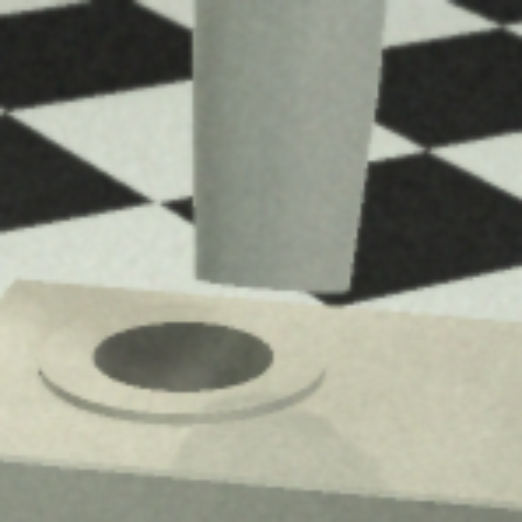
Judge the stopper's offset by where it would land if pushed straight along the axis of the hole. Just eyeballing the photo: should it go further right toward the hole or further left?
It should go further left.

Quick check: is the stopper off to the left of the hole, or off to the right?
It's off to the right.

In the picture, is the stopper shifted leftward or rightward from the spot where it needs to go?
It's shifted rightward.

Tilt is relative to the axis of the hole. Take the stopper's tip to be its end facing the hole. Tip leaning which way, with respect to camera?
Toward the camera.

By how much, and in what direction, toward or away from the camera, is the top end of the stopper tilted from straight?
16.8° away from the camera

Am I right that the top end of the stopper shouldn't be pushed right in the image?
Yes

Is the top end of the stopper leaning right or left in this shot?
Right.

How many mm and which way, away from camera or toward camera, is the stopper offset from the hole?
10.9 mm toward the camera.

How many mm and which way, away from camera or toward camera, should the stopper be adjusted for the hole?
10.9 mm away from the camera.
